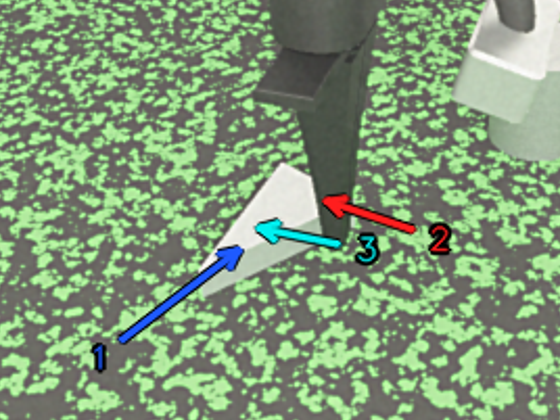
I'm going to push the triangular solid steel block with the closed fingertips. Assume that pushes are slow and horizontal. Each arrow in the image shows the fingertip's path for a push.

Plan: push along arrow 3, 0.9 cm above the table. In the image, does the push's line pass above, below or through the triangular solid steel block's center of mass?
Below it

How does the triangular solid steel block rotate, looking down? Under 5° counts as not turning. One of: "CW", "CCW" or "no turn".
CW
